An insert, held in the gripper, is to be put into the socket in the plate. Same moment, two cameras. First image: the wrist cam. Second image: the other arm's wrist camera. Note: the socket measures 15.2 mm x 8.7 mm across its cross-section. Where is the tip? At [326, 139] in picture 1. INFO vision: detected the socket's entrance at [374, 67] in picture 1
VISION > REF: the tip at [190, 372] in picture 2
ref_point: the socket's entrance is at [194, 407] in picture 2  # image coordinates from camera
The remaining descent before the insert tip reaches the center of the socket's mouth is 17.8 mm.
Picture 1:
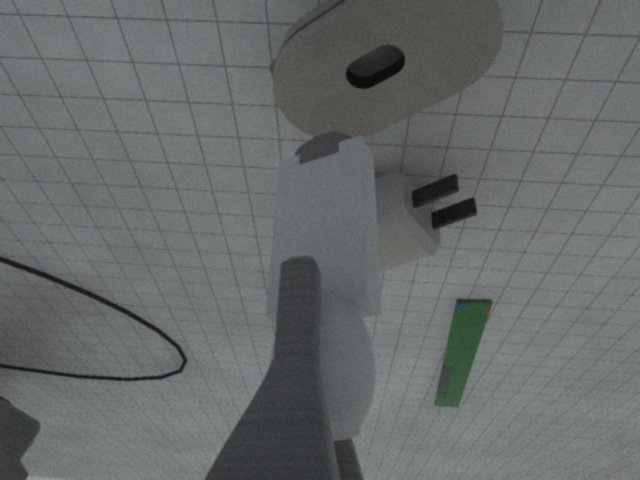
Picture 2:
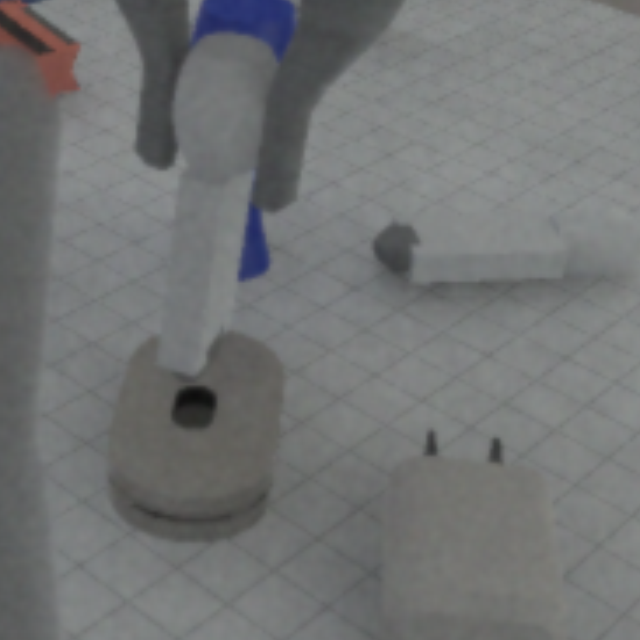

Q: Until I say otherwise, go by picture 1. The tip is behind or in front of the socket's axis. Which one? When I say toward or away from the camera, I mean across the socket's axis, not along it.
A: behind
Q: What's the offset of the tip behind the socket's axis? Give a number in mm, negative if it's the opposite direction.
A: 7.6
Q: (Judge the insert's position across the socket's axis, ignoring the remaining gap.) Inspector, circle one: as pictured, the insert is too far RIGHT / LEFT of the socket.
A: Left
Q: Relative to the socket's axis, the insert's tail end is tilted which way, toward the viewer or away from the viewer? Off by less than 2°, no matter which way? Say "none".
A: none
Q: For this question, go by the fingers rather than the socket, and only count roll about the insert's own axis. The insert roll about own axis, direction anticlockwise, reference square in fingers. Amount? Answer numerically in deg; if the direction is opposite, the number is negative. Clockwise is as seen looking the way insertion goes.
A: 13
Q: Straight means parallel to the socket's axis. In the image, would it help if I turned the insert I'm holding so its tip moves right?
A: Yes
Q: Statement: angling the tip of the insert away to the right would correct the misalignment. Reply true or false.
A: true
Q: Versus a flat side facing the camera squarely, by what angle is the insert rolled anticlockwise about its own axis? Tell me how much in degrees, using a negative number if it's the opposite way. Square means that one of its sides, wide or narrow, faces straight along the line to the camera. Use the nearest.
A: 25
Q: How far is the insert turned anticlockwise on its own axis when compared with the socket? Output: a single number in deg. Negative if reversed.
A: -12
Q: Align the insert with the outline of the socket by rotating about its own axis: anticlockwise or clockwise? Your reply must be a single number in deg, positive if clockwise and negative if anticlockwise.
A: -12
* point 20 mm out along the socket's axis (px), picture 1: [373, 123]
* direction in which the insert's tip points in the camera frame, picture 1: [0.02, -0.82, 0.57]
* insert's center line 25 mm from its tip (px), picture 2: [205, 258]
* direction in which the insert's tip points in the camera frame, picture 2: [-0.11, 0.84, 0.53]
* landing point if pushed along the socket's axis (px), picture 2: [185, 445]
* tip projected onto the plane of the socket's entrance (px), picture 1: [331, 91]
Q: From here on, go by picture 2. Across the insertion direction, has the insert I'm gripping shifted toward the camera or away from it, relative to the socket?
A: It has shifted toward the camera.
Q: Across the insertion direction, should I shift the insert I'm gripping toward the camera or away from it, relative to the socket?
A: I should shift it away from the camera.
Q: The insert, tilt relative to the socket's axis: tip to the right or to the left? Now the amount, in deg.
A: 3° left
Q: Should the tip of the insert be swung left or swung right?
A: It should be swung right.
